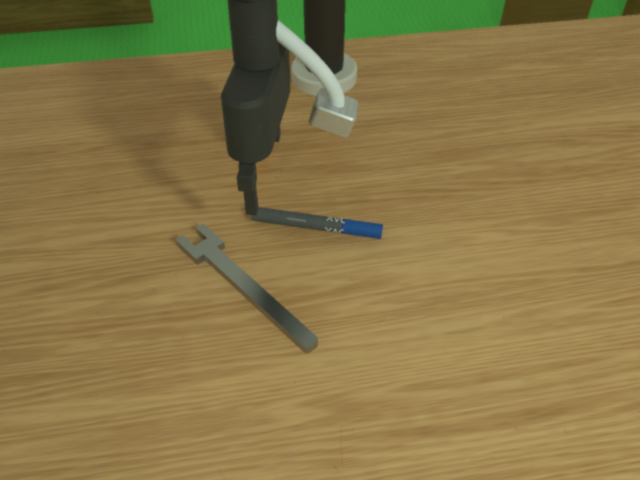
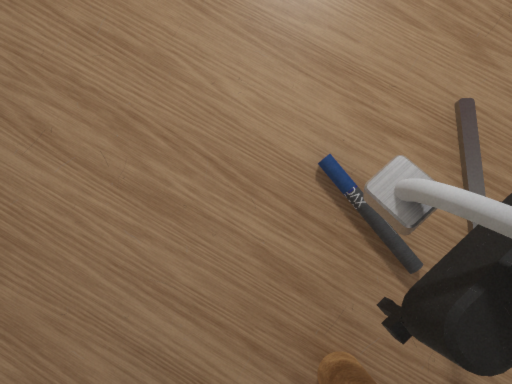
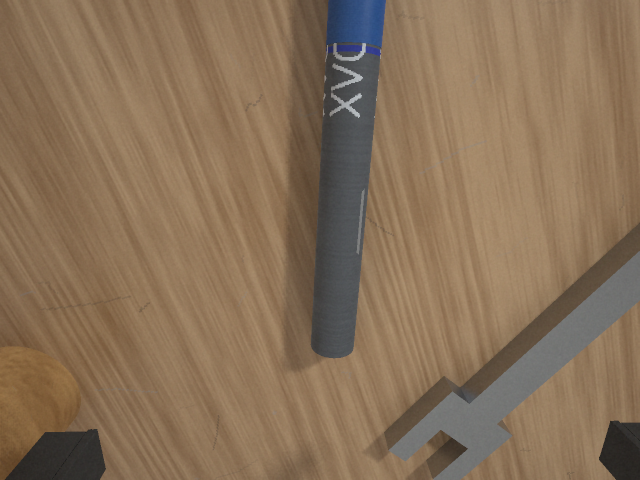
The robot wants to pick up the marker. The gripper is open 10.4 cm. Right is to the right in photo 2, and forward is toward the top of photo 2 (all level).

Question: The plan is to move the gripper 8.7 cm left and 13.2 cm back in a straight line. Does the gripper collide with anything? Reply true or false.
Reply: true
